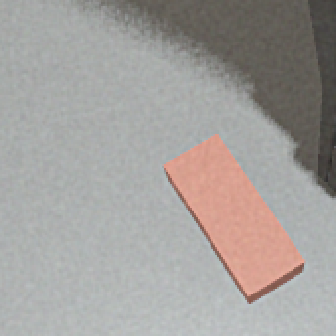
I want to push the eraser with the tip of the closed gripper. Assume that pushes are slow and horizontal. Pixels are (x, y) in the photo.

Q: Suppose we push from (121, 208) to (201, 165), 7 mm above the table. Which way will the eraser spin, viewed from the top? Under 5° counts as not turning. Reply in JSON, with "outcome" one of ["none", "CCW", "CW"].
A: {"outcome": "CW"}
